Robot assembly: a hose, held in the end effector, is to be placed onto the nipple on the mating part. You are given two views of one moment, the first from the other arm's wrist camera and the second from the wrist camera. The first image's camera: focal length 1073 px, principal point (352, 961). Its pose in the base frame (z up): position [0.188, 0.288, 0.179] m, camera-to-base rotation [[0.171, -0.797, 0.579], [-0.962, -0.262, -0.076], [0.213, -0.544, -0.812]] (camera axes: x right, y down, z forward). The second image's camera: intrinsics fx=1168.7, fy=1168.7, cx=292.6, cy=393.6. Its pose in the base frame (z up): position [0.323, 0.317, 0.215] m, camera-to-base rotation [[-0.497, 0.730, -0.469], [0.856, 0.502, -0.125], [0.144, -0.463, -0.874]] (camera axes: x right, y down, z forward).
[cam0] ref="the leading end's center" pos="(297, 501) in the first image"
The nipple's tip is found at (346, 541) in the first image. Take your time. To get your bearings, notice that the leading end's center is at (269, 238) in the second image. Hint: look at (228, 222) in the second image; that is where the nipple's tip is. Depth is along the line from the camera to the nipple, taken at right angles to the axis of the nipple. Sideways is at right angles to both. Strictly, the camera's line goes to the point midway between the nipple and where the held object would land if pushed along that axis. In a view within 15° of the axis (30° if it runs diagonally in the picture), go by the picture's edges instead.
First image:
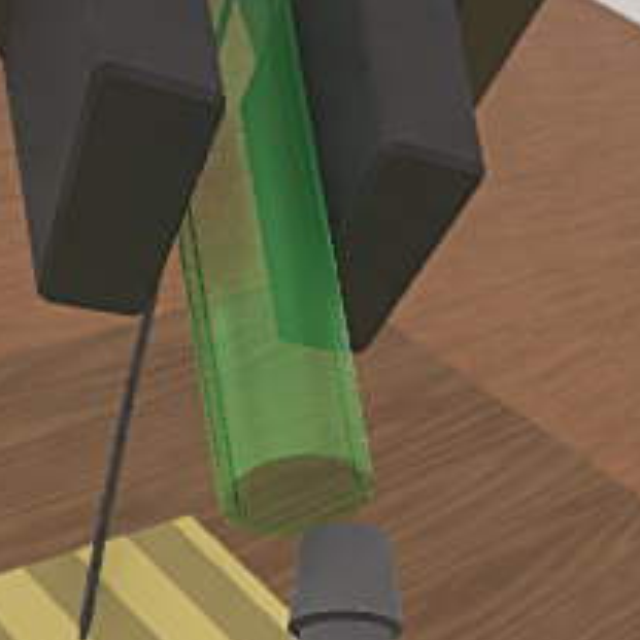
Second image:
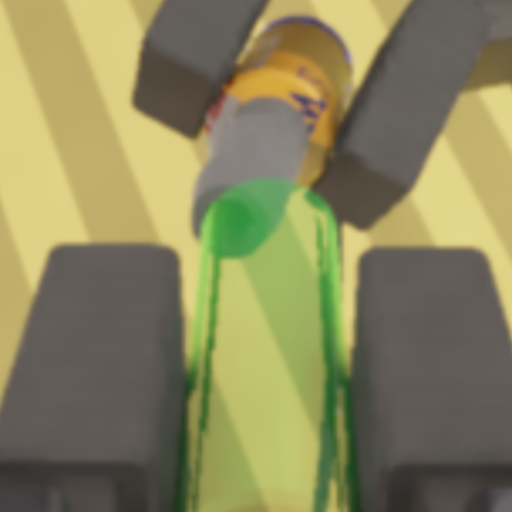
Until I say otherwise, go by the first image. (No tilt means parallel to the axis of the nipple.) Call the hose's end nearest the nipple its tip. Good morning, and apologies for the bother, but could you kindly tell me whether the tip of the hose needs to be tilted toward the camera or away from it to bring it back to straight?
Away
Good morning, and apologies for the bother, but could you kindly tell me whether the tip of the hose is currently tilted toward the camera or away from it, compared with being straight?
Toward
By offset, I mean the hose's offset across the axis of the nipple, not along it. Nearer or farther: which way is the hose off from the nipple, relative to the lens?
Nearer
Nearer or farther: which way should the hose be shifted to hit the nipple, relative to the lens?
Farther
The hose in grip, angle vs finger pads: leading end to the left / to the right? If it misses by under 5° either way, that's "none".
none
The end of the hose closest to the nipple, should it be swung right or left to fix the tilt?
It should be swung left.
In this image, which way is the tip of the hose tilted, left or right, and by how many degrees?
Right, 10 degrees
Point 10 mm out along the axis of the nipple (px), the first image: (347, 415)
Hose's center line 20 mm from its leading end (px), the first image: (257, 263)
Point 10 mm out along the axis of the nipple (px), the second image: (210, 262)
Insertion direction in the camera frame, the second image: [0.10, -0.46, 0.88]
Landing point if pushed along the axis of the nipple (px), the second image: (272, 228)
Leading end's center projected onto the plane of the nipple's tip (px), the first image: (297, 532)
